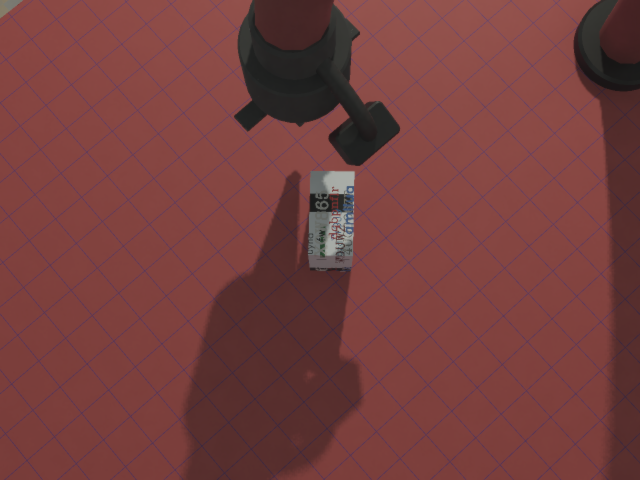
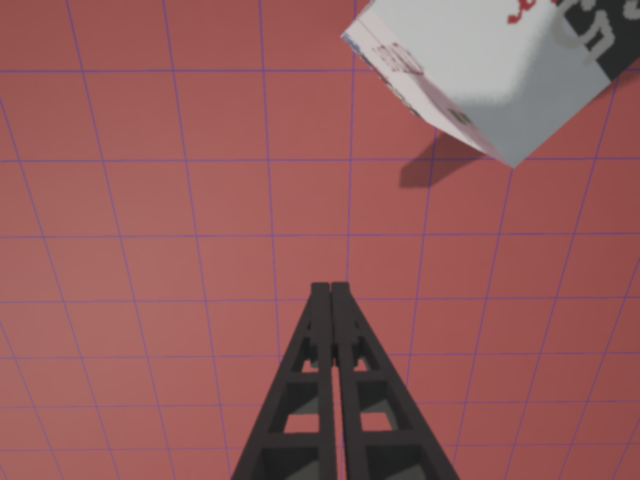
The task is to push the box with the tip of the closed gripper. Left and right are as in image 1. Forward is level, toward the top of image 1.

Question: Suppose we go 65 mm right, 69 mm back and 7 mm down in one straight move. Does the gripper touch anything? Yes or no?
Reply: Yes
